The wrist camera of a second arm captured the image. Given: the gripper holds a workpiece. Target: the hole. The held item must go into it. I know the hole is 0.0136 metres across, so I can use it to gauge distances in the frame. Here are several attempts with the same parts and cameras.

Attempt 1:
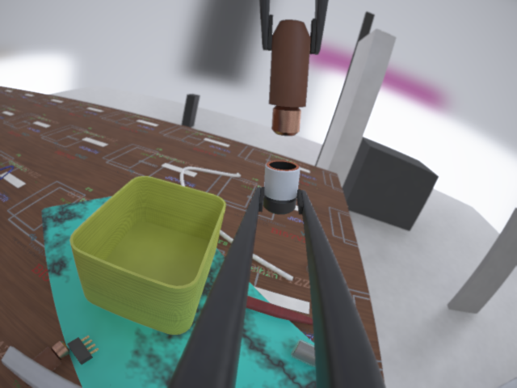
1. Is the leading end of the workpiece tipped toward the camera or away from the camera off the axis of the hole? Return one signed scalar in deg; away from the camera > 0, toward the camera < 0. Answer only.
0.0

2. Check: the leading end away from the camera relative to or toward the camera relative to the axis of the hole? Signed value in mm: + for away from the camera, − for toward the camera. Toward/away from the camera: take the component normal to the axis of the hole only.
0.0
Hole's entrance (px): (282, 165)
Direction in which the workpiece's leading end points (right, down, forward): [-0.04, 0.90, 0.42]

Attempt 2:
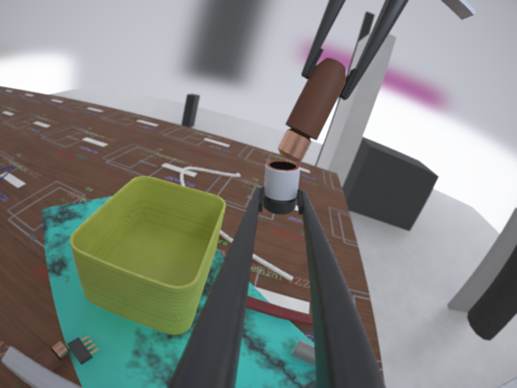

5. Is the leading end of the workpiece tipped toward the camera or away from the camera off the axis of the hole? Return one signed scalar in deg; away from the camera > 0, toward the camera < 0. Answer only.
-14.1

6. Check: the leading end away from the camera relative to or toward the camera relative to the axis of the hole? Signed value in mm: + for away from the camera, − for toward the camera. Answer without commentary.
-0.7
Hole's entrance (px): (282, 165)
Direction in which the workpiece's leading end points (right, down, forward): [-0.44, 0.87, 0.21]

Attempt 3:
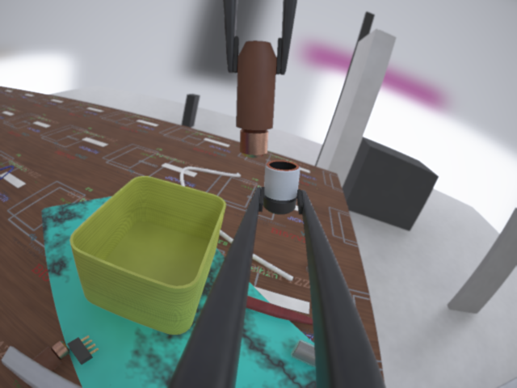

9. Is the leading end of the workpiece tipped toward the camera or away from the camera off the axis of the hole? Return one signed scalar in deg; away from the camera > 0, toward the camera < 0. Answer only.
0.0

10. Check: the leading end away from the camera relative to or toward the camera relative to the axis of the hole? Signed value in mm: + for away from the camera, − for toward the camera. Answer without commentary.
-1.5
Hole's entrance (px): (282, 165)
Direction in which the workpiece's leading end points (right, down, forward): [-0.04, 0.90, 0.42]

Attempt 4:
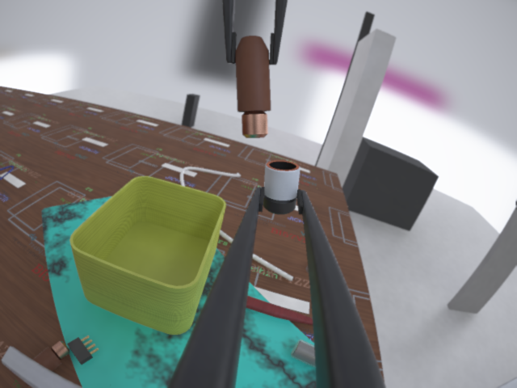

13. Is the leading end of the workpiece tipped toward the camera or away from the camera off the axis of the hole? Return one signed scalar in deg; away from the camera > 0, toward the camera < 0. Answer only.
-9.8

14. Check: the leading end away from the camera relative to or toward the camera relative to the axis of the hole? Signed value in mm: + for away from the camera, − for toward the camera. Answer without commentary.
+10.0
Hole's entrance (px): (282, 165)
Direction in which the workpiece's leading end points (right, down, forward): [0.04, 0.97, 0.26]

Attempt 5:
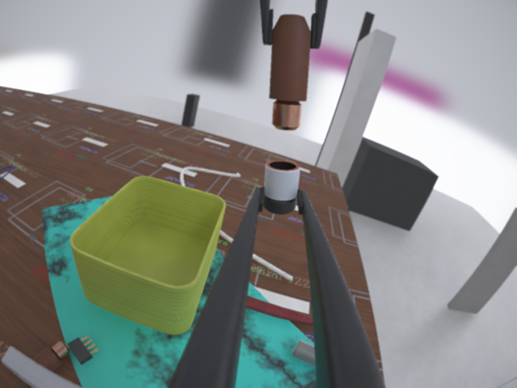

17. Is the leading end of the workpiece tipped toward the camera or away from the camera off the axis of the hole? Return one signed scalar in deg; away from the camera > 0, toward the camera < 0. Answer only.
0.0

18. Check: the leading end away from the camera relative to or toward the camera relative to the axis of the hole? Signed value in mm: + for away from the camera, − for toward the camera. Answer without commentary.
0.0
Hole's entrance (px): (282, 165)
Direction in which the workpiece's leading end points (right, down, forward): [-0.04, 0.90, 0.42]

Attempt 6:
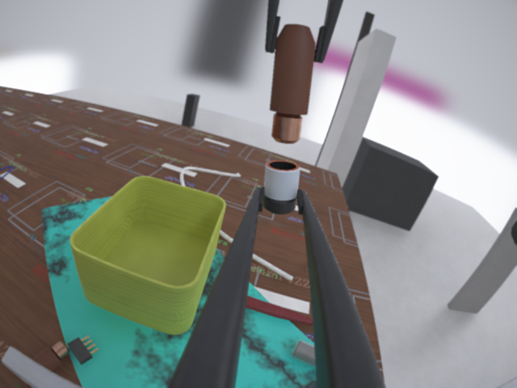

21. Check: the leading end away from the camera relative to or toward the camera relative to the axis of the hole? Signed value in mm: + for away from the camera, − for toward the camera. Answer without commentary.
-3.6
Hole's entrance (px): (282, 165)
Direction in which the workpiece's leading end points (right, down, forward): [-0.08, 0.90, 0.42]

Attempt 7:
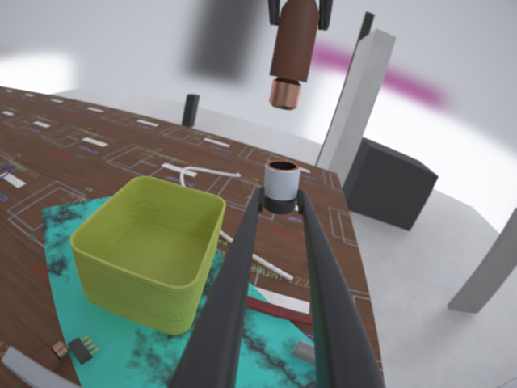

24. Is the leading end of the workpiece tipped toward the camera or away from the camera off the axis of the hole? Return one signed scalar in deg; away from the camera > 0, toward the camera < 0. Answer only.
+1.3

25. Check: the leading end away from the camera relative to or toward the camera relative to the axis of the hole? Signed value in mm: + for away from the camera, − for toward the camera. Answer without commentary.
-0.4
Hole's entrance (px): (282, 165)
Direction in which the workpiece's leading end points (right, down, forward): [-0.16, 0.88, 0.45]

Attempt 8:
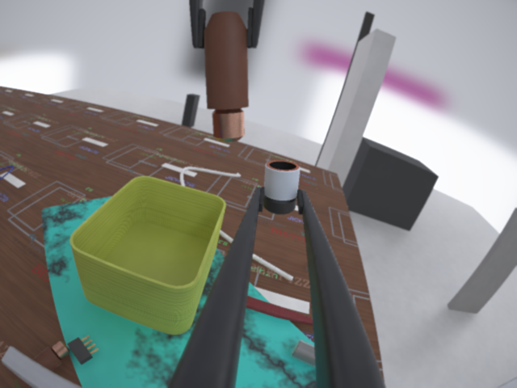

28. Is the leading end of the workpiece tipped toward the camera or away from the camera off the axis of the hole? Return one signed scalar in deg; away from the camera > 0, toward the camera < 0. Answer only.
-0.3

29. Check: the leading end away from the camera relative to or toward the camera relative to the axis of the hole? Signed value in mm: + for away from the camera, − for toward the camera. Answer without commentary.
-13.2
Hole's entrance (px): (282, 165)
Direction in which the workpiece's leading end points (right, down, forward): [0.01, 0.91, 0.42]
